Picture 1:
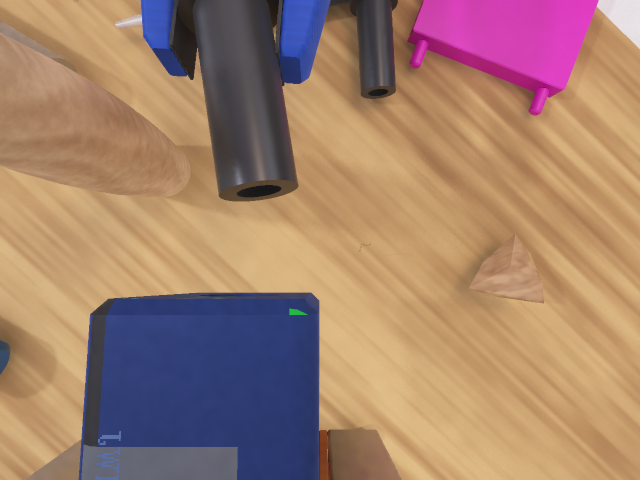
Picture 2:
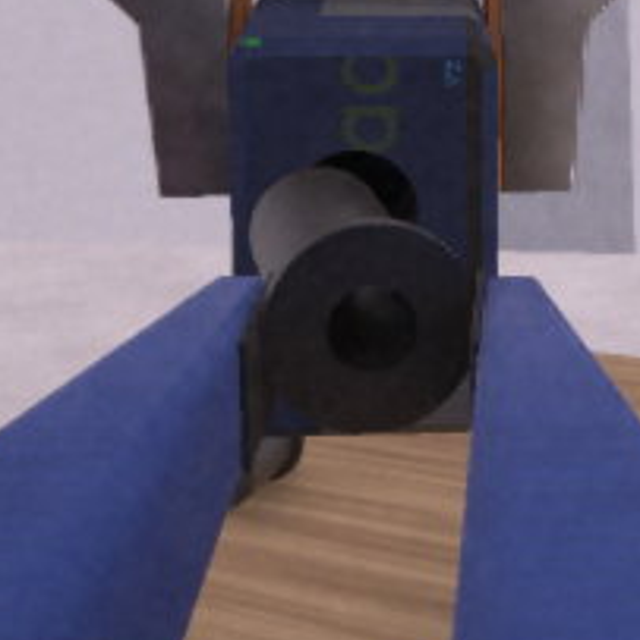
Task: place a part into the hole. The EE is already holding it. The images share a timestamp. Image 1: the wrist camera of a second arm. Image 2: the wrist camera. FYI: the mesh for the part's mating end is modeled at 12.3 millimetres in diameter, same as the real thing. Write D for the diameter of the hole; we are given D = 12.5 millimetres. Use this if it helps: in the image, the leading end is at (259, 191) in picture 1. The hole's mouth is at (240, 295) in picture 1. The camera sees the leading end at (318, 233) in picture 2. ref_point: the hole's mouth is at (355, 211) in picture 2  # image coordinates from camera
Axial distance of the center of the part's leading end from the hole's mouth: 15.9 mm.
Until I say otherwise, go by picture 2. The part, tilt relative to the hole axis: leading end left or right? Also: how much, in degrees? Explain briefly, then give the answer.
Leading end at (318, 233)
30 mm back along its center line: (368, 322)
If it were straight, that would be at (303, 333)
The difference has a component of 65.3 px right
At about 13.29 px/mm, that's 65.3 / 13.29 = 4.9 mm
Its tail end leans asin(4.9 / 30) = 9° that way, so its leading end points left
So: 9° left
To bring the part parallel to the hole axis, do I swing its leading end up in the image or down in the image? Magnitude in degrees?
1° up
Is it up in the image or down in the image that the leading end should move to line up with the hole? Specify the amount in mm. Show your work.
Leading end at (318, 233), hole at (355, 211)
Gap along the axis ≈ 15.9 mm
Pushed straight in, it lands at (324, 191)
Its miss has a component of 20.5 px up in the image
Scale that way ≈ 9.82 px/mm
Offset = 20.5 / 9.82 = 2.1 mm
So: 2.1 mm down
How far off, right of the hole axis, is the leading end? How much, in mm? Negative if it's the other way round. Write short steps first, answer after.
Leading end at (318, 233), hole at (355, 211)
Gap along the axis ≈ 15.9 mm
Pushed straight in, it lands at (324, 191)
Its miss has a component of 30.4 px left
Scale that way ≈ 10.25 px/mm
Offset = 30.4 / 10.25 = 3.0 mm
So: -3.0
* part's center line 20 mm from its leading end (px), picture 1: (240, 69)
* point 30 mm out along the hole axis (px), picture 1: (244, 110)
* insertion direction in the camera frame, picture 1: [0.00, 0.99, -0.12]
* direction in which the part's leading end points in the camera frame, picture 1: [0.16, 0.98, -0.09]
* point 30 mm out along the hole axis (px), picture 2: (348, 298)
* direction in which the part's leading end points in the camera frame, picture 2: [-0.27, -0.17, 0.95]
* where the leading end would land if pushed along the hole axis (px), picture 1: (257, 295)
